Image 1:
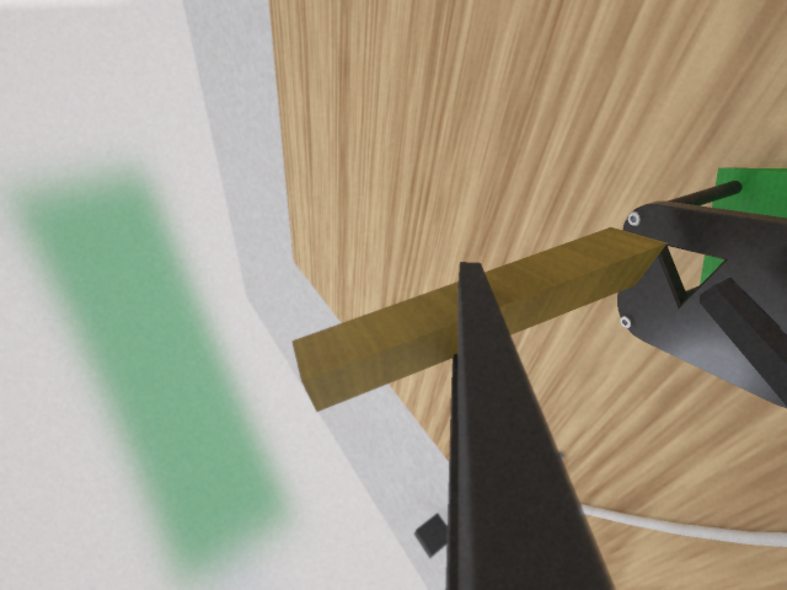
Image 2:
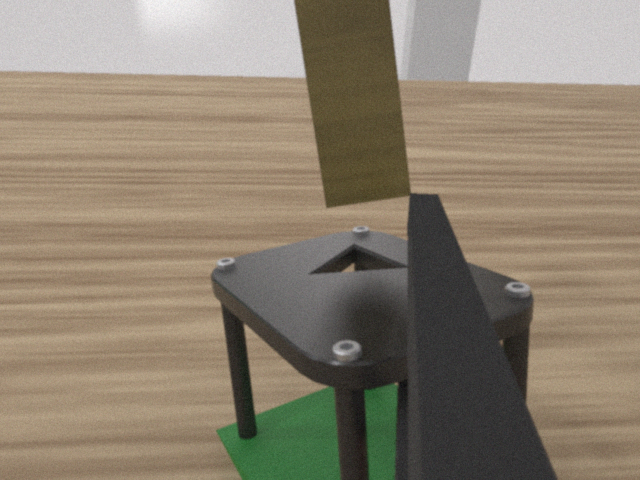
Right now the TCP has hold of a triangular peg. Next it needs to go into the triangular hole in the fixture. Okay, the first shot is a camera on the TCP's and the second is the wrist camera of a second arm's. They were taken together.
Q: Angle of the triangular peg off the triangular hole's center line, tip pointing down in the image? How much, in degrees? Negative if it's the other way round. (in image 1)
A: -1

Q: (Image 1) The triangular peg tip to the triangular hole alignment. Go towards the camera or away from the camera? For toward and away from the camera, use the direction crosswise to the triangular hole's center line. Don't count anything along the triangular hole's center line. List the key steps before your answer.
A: Image 1: tip at (636, 252), triangular hole at (683, 270)
Image 2: tip at (367, 196), triangular hole at (357, 261)
Let g be the gap along the axis, d the offset away from image 1's camera, and s the offset downward in image 1
s ≈ -9.8 mm
In image 1 it looks 8.5 mm out along the axis: 0.64 g + 0.77 d + 0.04 s = 8.5
In image 2 it looks 15.2 mm out along the axis: 0.94 g + 0.14 d - 0.31 s = 15.2
Solving: g = 12.8 mm, d = 0.9 mm
Final answer: Towards

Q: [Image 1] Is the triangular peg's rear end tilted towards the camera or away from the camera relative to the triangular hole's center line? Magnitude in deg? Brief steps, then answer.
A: If it were straight, the triangular peg would be seen about 43° from end-on
It's seen about 48° from end-on
Its rear end leans 48 - 43 = 5° away from the camera, so its tip points towards the camera
Final answer: 5° away

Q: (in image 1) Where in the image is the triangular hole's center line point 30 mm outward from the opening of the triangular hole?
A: (607, 298)

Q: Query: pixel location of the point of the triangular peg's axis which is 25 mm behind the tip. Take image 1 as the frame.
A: (566, 278)

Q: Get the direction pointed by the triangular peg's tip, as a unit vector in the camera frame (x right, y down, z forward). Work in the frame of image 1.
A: [0.92, -0.32, 0.20]

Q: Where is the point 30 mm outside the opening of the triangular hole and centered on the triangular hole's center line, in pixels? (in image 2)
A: (350, 130)

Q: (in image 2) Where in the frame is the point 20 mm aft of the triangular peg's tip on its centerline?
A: (355, 112)

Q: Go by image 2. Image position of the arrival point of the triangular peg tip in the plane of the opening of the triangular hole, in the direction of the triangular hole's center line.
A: (369, 247)

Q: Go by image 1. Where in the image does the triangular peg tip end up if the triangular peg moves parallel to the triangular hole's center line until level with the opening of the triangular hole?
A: (667, 241)

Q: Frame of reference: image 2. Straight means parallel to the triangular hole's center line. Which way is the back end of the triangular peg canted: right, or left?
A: It's canted left.
